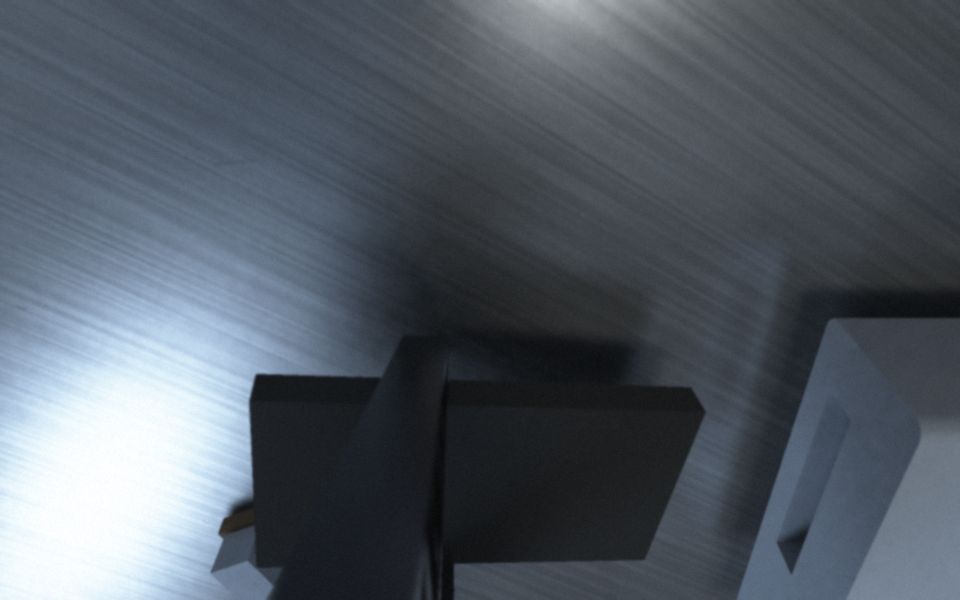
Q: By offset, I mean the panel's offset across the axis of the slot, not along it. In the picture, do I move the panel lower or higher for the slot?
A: Move it lower in the picture.
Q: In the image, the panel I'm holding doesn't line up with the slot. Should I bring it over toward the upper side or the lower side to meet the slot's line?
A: lower
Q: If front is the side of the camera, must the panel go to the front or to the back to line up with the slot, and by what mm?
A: To the front, 2 mm.
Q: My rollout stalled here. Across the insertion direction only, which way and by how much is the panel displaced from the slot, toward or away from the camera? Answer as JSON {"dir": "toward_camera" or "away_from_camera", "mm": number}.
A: {"dir": "away_from_camera", "mm": 2}
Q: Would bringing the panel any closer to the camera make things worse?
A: No
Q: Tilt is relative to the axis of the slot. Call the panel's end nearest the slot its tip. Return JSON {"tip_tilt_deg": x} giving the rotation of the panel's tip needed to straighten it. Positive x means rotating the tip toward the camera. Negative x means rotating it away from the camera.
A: {"tip_tilt_deg": 11}
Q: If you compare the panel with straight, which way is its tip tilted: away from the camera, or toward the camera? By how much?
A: Away from the camera, 11 degrees
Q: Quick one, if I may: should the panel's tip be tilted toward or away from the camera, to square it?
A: Toward
